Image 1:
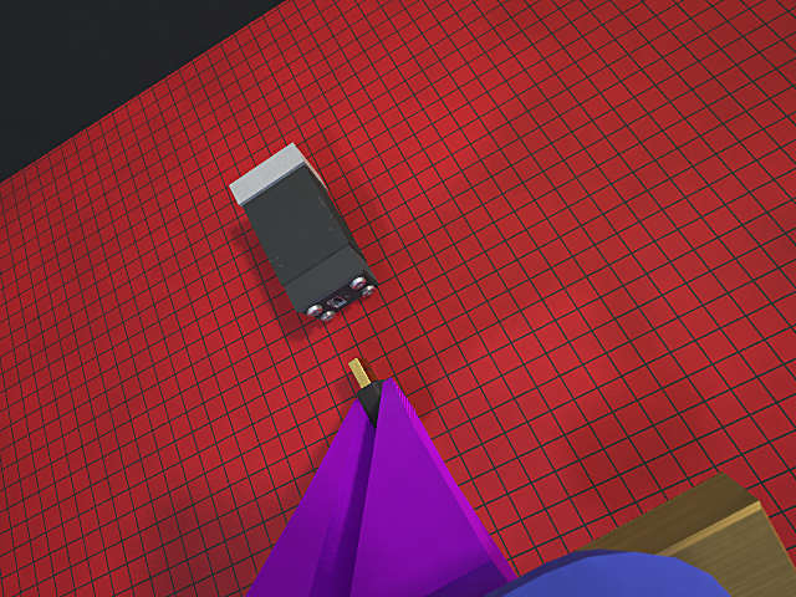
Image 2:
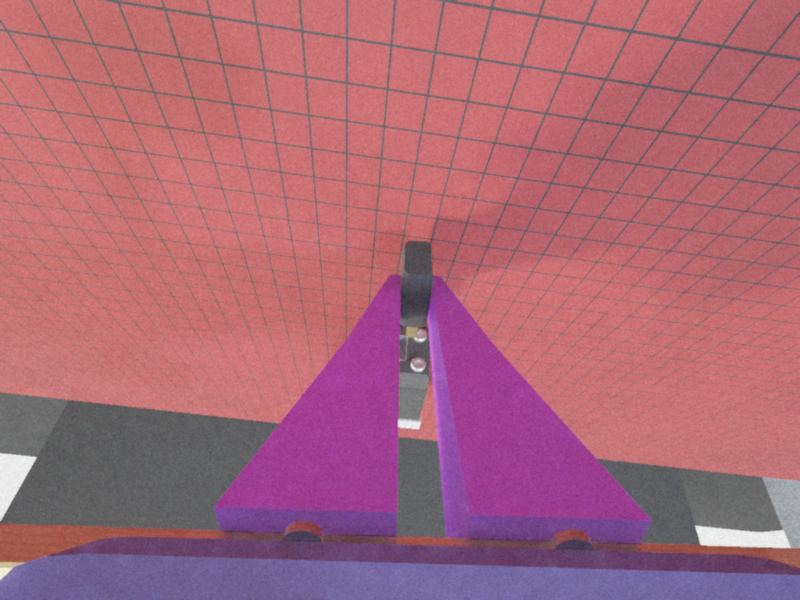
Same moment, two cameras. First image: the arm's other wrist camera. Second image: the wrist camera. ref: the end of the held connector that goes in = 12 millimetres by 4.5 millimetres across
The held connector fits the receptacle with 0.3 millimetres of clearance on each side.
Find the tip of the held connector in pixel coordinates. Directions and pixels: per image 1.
x=357, y=360
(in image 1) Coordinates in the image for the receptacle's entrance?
x=337, y=302
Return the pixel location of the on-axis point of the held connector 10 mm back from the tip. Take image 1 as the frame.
x=368, y=381
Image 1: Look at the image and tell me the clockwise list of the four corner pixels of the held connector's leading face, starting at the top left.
x=347, y=363, x=356, y=357, x=366, y=358, x=358, y=363
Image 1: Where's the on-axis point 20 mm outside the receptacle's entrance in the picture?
x=357, y=340
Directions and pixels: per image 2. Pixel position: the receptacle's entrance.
x=400, y=347
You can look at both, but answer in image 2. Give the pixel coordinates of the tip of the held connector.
x=411, y=324
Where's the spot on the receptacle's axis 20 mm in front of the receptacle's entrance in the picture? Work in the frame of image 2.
x=403, y=325
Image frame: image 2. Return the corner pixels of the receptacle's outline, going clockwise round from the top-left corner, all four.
x=396, y=335, x=407, y=336, x=405, y=360, x=394, y=359
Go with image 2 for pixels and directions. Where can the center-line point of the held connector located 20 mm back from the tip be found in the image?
x=414, y=297
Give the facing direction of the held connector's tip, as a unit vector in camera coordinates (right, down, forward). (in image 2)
[-0.03, 0.55, 0.83]
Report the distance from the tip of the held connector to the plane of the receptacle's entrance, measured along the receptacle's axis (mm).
28.2
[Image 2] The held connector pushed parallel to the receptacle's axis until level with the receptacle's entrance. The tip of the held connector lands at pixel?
x=407, y=356
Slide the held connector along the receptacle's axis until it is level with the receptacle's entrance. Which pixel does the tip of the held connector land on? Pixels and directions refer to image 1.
x=327, y=304
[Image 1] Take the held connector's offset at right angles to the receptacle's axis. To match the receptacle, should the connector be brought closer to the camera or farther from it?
Farther
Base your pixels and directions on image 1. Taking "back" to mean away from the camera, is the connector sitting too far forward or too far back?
too far forward
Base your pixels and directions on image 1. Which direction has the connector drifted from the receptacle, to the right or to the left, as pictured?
It has drifted to the left.
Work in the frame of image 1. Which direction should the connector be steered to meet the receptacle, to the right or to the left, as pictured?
It should be steered to the right.
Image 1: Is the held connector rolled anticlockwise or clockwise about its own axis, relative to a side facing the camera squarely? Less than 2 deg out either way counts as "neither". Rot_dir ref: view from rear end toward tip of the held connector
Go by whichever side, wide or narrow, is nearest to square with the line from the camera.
Anticlockwise
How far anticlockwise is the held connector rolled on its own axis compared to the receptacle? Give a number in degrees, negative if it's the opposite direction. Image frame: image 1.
3.0
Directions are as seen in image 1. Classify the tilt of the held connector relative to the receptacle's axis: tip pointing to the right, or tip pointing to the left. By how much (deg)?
0.8 deg left
